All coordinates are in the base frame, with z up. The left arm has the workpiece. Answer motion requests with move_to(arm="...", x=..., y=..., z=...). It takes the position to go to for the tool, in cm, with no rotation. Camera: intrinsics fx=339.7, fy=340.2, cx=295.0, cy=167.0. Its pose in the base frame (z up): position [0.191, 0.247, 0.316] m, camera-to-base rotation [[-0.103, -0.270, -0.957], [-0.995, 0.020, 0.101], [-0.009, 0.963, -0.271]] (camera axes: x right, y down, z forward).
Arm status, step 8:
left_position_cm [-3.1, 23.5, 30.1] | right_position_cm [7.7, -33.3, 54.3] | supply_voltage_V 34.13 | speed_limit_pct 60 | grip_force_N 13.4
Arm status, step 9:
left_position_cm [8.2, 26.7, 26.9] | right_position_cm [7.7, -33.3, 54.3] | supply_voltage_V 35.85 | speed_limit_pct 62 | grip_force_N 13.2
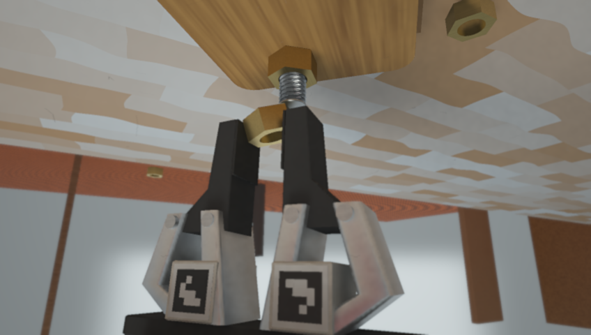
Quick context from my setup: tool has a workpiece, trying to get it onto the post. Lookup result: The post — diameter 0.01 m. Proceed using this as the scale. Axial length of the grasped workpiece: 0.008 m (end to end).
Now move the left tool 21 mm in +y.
move_to(arm="left", x=8.2, y=28.8, z=26.9)
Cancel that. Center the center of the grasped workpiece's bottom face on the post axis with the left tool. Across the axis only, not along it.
move_to(arm="left", x=8.1, y=25.8, z=26.9)
